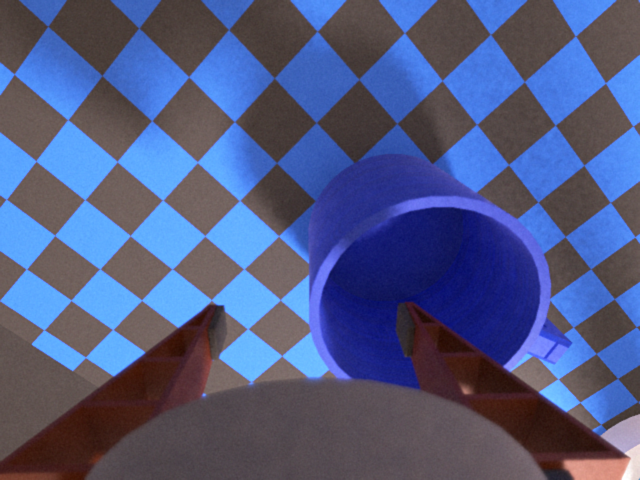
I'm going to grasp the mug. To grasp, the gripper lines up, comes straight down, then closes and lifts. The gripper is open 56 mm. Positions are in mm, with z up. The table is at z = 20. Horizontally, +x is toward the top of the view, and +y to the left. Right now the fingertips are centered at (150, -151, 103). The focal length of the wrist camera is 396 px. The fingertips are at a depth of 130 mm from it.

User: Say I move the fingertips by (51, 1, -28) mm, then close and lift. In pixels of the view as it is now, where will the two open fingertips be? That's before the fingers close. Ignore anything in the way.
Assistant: (224, 146) and (386, 146)

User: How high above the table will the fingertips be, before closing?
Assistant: 55 mm

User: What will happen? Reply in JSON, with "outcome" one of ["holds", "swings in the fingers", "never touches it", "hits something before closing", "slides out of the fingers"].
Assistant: {"outcome": "never touches it"}

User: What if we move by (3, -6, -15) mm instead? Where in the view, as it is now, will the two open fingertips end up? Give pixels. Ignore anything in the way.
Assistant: (249, 288) and (403, 287)

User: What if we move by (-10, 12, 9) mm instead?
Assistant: (184, 361) and (361, 358)

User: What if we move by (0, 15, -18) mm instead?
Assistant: (195, 291) and (347, 289)
